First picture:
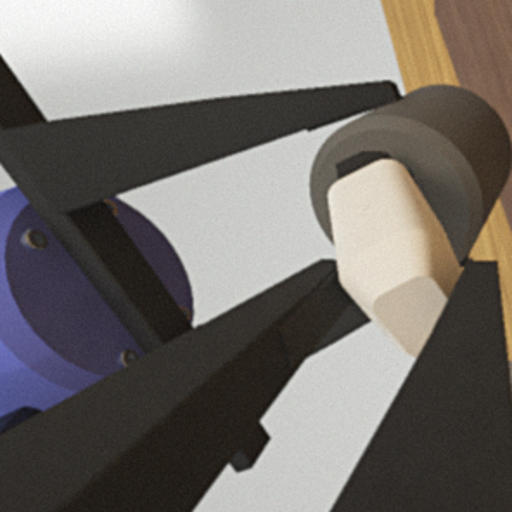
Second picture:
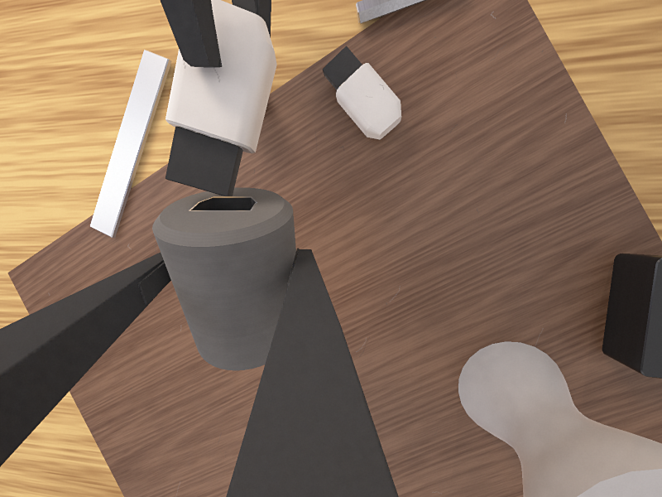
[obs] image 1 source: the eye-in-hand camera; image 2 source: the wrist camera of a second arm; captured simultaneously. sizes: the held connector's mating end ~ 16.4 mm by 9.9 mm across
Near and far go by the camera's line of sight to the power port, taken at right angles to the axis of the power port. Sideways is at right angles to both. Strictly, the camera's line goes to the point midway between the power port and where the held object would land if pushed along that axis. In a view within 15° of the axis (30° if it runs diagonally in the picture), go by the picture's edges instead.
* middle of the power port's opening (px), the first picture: (400, 202)
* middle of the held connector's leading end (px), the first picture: (380, 184)
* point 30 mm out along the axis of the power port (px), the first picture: (344, 260)
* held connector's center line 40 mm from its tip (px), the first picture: (413, 295)
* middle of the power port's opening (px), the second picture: (226, 203)
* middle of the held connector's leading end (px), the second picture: (202, 188)
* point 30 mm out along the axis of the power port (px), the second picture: (202, 87)
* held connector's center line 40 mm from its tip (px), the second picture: (235, 42)
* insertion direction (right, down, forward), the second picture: [0.00, 0.86, 0.51]
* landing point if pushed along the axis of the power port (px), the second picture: (206, 203)
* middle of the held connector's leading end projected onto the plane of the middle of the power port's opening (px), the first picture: (387, 178)
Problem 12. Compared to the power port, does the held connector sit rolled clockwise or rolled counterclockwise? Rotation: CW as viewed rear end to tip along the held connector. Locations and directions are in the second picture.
counterclockwise
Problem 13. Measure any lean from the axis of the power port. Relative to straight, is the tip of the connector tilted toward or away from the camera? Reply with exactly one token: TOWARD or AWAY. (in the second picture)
TOWARD
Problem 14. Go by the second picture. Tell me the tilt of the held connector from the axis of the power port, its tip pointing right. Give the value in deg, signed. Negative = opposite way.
-24.0
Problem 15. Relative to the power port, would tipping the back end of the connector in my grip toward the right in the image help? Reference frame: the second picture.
No
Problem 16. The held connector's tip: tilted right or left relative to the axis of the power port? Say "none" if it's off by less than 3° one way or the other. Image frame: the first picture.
left
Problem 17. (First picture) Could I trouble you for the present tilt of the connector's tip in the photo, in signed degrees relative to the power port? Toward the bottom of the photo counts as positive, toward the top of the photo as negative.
-9.6°
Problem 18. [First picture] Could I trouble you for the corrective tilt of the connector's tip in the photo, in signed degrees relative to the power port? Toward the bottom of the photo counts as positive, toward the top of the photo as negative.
+9.6°
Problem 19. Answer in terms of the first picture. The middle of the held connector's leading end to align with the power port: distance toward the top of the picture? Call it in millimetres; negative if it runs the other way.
-5.6
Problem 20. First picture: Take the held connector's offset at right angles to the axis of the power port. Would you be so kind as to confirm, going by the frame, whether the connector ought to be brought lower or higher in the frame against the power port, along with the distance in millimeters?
Lower, 5.6 mm
